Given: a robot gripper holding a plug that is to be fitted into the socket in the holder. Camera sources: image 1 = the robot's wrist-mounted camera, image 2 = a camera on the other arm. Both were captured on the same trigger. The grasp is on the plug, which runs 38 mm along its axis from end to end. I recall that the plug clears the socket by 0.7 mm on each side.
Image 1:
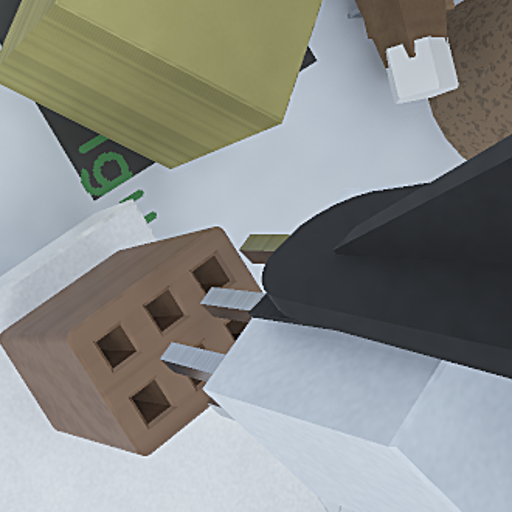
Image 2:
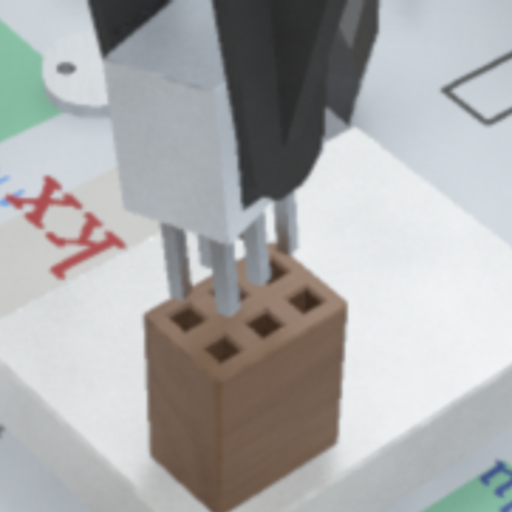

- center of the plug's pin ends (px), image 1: (235, 324)
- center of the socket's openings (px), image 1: (183, 337)
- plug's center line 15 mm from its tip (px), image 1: (327, 339)
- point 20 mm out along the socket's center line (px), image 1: (279, 336)
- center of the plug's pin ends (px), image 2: (235, 271)
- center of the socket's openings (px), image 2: (246, 308)
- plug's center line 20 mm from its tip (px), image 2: (223, 149)
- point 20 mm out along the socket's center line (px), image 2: (248, 202)
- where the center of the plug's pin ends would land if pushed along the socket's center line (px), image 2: (234, 316)
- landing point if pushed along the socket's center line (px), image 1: (197, 325)
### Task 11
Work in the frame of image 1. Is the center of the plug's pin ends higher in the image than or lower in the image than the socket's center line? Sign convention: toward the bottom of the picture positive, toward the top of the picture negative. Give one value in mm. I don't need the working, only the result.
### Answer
-1.5
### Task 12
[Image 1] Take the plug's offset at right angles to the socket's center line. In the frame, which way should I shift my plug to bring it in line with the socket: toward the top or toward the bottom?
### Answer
bottom
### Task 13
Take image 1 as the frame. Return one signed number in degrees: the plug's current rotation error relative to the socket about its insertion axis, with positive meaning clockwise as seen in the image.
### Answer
-18
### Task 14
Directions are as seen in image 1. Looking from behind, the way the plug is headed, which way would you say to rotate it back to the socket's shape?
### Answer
Clockwise.
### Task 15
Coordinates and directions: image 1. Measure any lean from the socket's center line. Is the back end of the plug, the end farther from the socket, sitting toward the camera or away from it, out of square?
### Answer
Away from it
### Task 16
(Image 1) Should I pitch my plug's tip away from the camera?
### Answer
Yes.
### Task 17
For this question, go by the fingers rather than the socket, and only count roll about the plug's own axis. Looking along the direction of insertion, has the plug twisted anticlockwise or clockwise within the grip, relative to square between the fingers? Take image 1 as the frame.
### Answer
anticlockwise
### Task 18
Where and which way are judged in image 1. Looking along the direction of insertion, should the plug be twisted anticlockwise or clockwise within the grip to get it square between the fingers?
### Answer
clockwise
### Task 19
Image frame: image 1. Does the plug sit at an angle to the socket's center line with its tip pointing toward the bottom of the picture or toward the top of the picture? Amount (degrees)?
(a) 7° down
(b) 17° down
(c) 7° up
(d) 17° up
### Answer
c
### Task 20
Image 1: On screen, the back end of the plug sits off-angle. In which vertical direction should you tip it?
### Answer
Up
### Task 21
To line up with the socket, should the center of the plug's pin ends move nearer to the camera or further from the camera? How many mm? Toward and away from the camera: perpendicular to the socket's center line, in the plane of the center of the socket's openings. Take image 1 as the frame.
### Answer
2.0 mm nearer
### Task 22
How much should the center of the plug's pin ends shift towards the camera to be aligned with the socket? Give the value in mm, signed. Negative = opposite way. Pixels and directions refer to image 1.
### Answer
2.0
